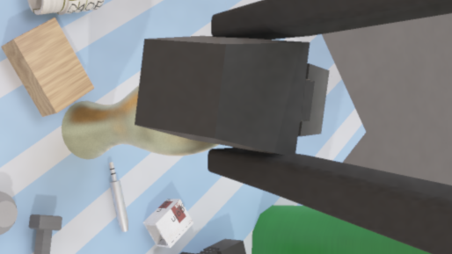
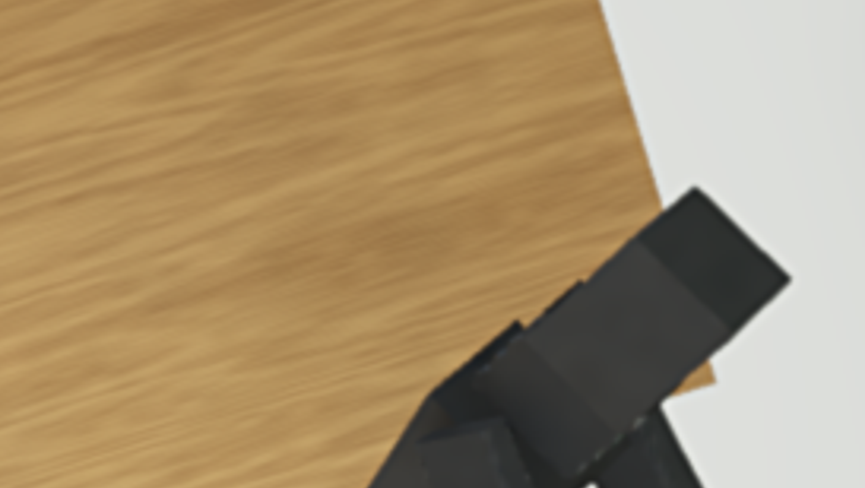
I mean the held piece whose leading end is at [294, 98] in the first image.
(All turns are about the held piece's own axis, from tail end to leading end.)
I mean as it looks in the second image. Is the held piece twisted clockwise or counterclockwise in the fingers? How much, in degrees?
5° counterclockwise
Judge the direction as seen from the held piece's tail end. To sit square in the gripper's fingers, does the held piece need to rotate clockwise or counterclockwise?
counterclockwise
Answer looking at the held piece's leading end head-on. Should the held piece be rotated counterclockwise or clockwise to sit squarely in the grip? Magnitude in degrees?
5° clockwise
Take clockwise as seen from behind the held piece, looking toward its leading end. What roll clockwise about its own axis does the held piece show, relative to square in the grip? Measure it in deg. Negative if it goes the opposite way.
5
